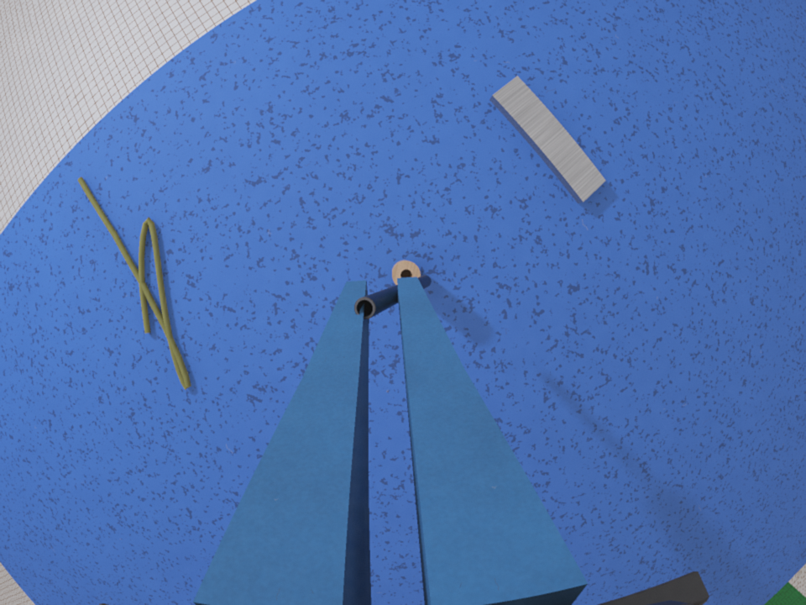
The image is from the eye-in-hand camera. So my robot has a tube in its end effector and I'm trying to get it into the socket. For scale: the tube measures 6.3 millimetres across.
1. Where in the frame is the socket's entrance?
[406, 275]
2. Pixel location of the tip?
[425, 281]
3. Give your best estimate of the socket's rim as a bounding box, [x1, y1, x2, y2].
[400, 269, 412, 280]
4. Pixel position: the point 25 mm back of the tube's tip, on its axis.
[416, 285]
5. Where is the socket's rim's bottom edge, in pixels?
[406, 280]
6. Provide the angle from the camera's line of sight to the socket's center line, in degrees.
3
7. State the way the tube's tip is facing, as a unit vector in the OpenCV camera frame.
[0.21, -0.12, 0.97]
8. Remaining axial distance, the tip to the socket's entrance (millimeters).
Unclear from nearly end-on: probably 2 to 28 mm. A look from the side would settle it.
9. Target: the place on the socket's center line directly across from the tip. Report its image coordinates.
[408, 277]
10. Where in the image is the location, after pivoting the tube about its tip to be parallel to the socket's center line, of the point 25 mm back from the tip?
[429, 284]
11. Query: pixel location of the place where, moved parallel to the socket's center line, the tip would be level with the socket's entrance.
[422, 278]
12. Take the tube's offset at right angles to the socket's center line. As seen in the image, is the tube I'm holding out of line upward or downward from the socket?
downward
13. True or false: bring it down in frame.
False
